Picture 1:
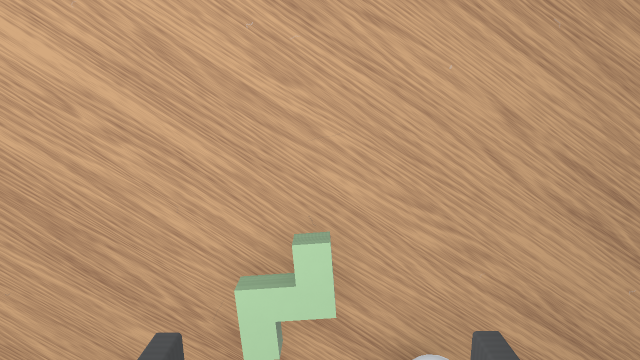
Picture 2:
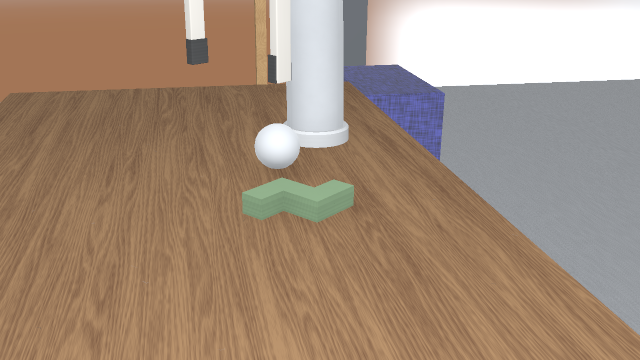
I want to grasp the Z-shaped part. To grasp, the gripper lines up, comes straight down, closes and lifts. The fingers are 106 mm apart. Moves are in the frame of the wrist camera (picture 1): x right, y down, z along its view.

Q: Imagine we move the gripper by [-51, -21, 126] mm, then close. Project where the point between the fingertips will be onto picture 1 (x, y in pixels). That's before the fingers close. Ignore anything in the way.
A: [251, 242]

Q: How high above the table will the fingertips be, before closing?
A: 15 mm

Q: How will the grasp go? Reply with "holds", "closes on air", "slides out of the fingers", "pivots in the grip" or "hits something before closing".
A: hits something before closing

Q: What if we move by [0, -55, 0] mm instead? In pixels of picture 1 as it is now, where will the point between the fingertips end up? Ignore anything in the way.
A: [326, 207]

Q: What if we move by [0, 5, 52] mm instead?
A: [324, 316]

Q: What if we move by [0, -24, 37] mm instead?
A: [325, 267]

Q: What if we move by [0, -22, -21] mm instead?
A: [327, 314]

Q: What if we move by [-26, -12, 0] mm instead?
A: [257, 321]

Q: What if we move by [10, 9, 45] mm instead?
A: [345, 330]
